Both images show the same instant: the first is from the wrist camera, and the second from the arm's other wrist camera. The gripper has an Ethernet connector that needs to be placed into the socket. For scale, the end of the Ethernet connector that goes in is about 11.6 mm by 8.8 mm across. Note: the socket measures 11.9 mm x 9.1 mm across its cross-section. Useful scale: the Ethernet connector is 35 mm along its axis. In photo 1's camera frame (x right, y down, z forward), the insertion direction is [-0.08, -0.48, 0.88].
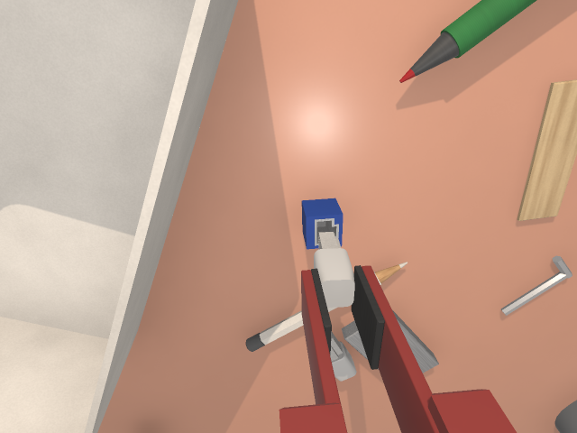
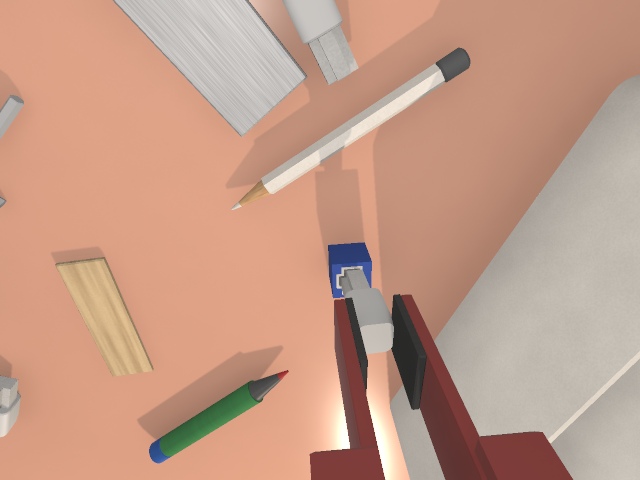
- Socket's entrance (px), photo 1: [324, 232]
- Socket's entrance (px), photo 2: [352, 280]
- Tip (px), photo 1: [325, 242]
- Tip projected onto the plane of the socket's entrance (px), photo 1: [324, 237]
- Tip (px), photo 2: [354, 281]

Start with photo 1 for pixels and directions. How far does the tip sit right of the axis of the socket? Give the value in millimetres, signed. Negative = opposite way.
-0.9

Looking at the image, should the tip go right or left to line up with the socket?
Right
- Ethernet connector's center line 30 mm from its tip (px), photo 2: [372, 329]
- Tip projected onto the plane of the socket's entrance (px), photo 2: [352, 275]

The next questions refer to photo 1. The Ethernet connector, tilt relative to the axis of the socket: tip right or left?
Right
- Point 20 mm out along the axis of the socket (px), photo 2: [359, 309]
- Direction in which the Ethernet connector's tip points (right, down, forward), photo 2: [-0.13, -0.47, 0.87]

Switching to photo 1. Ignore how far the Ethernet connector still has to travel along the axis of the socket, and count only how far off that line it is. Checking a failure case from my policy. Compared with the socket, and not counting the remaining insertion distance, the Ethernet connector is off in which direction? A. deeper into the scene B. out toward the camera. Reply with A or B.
A

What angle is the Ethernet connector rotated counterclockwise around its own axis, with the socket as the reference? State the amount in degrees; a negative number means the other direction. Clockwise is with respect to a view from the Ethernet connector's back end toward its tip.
-1
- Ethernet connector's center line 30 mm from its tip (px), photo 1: [335, 285]
